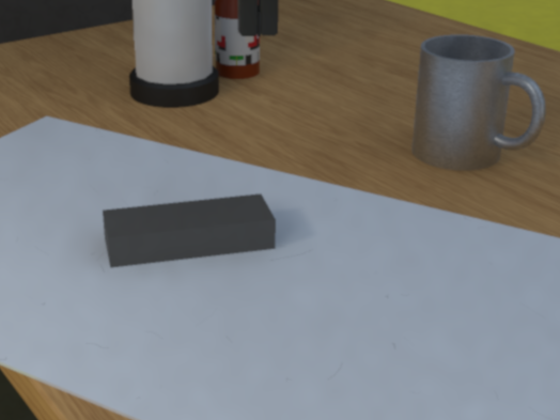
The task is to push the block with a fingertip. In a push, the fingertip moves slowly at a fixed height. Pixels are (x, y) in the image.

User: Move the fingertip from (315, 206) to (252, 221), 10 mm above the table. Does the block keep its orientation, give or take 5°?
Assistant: Yes
